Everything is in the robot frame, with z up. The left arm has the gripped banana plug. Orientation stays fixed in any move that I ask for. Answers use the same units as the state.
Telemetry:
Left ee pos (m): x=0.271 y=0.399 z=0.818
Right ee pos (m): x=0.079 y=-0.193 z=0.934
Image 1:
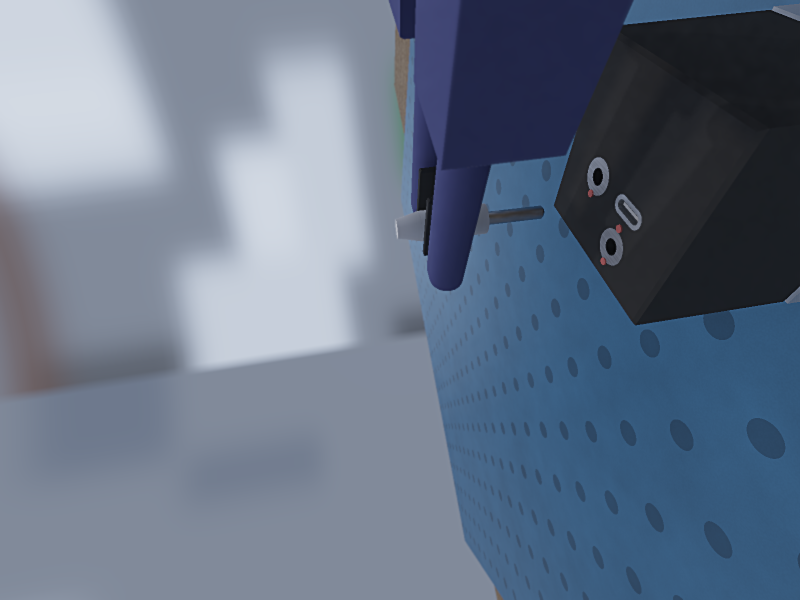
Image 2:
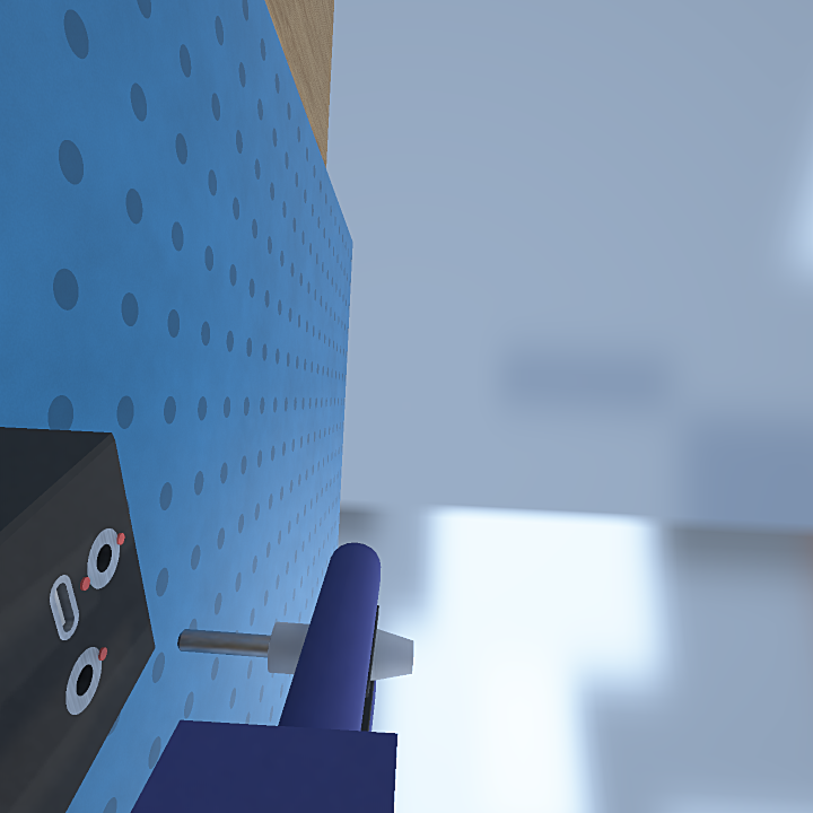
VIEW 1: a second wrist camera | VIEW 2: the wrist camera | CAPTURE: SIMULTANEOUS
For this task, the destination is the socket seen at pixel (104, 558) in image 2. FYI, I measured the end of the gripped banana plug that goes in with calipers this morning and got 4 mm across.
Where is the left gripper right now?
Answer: x=0.271 y=0.399 z=0.818
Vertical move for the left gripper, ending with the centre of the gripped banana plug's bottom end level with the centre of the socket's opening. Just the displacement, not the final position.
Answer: x=0.000 y=0.000 z=-0.007
